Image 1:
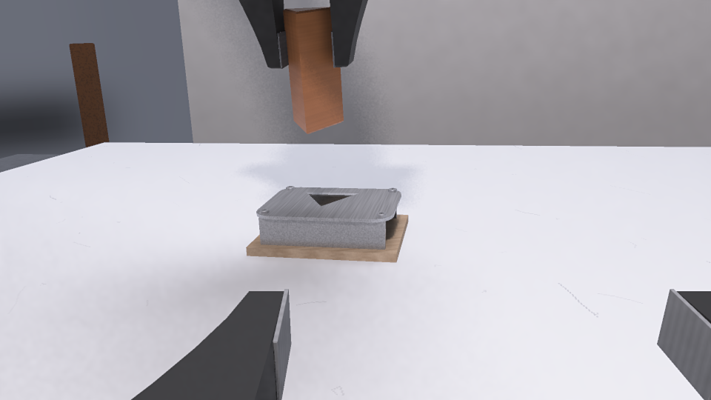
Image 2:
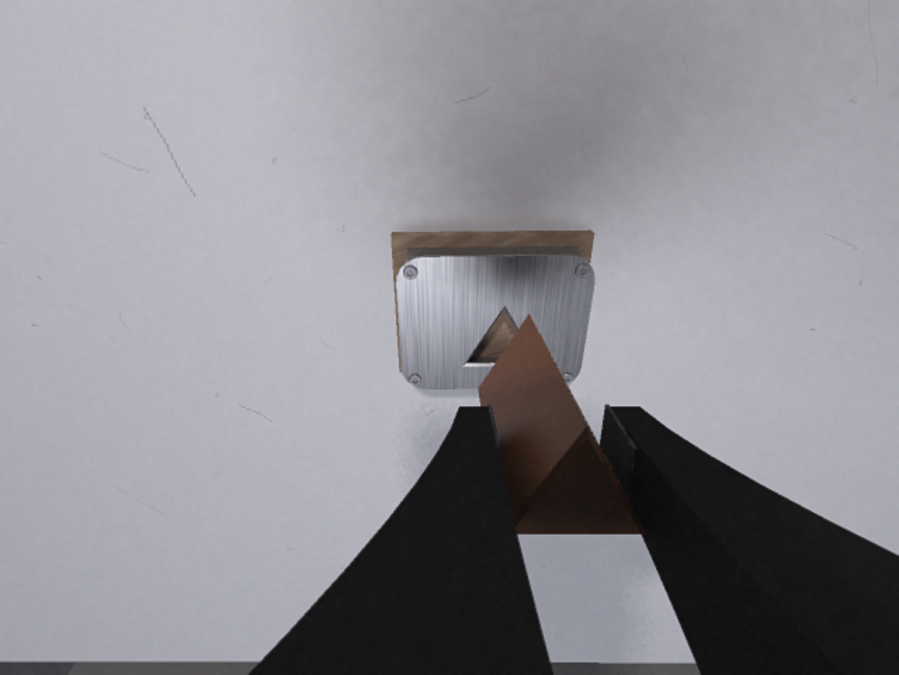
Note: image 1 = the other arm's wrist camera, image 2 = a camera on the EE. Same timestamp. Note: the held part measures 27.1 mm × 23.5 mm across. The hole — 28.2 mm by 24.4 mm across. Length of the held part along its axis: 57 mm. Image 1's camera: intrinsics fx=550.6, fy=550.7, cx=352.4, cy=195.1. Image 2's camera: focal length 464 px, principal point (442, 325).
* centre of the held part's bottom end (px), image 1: (314, 126)
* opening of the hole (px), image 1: (328, 197)
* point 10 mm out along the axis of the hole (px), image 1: (327, 180)
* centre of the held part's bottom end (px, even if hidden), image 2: (524, 363)
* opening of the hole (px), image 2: (502, 346)
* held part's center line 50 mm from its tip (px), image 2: (568, 476)
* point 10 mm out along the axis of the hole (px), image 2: (505, 360)
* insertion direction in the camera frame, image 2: [0.00, -0.47, 0.88]
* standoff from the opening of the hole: 43.6 mm
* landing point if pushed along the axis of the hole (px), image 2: (506, 299)
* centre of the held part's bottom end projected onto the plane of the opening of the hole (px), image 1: (318, 207)

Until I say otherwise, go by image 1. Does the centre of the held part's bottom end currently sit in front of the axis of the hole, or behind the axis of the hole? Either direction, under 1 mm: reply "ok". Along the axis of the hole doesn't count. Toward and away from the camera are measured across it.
in front

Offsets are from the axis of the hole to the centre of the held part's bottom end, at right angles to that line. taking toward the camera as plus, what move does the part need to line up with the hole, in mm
-19.9 mm

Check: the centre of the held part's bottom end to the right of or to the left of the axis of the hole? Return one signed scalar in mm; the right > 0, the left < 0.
-5.6

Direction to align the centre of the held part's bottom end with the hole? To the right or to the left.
right

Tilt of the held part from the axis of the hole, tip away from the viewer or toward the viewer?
away

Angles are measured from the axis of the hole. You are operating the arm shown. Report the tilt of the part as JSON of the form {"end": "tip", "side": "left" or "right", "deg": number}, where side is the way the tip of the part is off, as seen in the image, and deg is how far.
{"end": "tip", "side": "right", "deg": 2}
